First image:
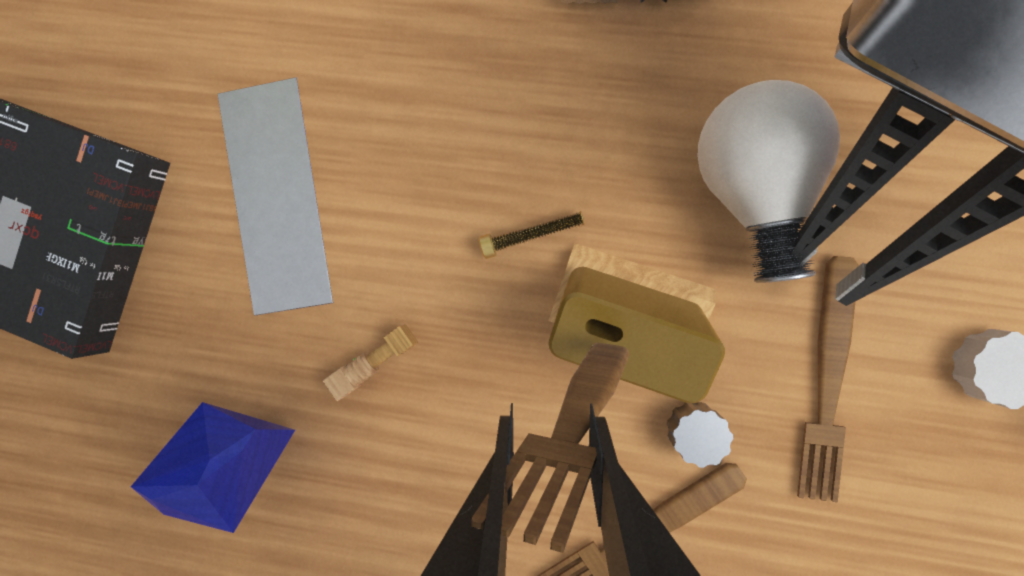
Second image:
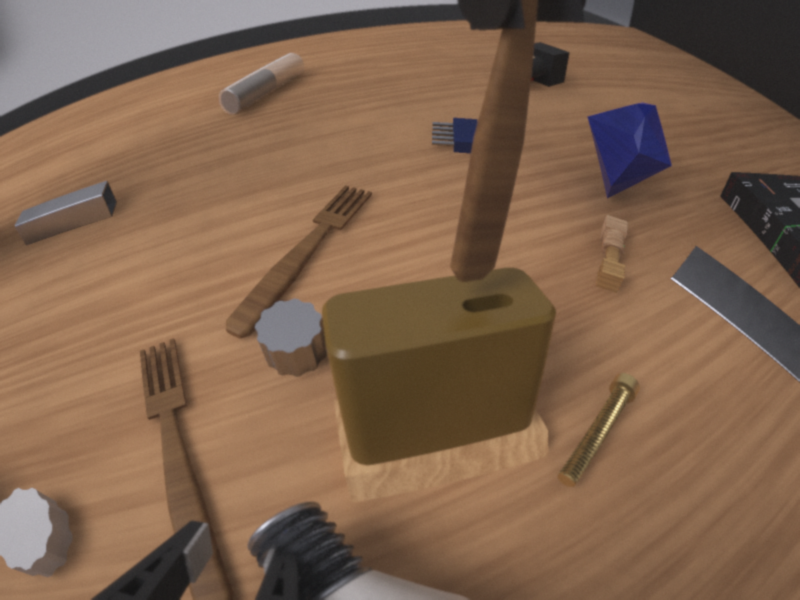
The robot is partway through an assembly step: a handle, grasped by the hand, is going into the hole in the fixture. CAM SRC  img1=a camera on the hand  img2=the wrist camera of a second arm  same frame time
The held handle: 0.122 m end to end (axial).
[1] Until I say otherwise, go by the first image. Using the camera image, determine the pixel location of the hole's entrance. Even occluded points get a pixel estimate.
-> (603, 330)
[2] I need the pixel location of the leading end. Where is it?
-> (611, 348)
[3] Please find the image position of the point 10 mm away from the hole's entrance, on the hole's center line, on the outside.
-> (603, 338)
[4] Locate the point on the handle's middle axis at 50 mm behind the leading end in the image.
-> (587, 395)
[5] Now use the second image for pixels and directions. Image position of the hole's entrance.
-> (487, 302)
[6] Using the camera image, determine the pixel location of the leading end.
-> (470, 277)
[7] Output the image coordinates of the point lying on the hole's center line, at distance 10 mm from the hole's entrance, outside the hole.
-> (490, 274)
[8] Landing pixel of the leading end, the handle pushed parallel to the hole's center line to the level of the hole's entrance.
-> (469, 298)
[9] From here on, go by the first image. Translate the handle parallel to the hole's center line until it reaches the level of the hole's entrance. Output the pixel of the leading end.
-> (611, 342)
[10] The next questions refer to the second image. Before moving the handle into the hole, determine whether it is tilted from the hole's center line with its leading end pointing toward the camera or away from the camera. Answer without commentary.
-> Toward
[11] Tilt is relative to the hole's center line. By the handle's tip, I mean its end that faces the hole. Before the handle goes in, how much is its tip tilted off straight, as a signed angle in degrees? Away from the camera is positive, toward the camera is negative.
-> -4°
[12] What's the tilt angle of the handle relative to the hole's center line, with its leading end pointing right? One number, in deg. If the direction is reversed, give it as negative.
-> -9
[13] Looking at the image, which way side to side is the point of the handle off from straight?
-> Left
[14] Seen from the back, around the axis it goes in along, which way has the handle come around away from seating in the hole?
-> Counterclockwise
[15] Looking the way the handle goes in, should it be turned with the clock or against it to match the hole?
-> With it
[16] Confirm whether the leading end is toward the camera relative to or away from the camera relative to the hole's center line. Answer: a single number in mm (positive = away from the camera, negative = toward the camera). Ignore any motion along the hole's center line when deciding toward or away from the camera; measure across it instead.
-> +1.8
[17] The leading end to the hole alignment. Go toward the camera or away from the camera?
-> Toward
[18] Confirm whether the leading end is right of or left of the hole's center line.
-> Left
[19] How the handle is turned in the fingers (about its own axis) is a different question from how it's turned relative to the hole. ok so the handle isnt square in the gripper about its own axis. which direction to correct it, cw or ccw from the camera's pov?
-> ccw
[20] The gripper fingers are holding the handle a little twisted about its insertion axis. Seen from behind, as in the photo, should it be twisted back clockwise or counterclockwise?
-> Counterclockwise
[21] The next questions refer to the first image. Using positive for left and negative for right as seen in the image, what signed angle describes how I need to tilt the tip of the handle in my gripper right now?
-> 9°
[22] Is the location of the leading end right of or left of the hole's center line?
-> Right
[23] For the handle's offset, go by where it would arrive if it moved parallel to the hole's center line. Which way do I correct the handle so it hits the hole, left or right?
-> left
